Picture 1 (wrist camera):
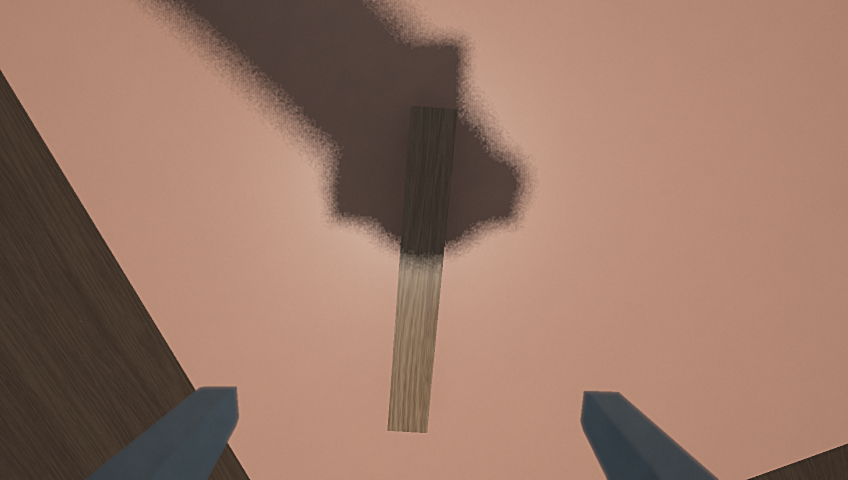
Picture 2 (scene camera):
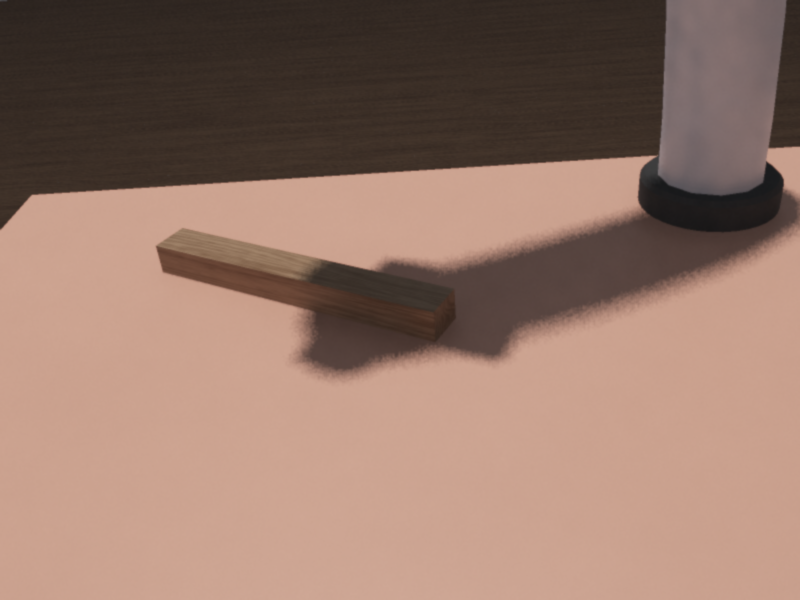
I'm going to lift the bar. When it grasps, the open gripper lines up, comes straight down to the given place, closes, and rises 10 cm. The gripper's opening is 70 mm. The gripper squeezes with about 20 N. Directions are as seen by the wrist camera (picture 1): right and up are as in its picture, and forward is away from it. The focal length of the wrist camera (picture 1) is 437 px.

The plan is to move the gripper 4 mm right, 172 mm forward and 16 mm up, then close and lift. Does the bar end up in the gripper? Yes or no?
Yes
